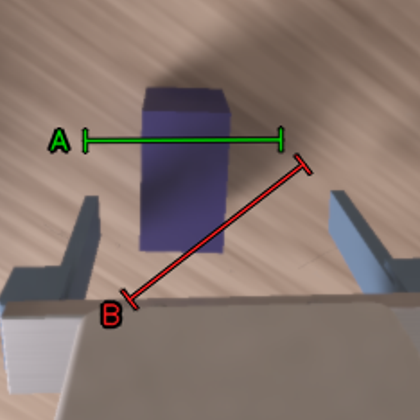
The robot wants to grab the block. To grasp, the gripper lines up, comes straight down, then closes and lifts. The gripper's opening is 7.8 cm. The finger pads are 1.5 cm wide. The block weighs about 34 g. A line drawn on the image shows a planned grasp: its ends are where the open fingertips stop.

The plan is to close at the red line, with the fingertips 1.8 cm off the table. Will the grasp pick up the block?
No
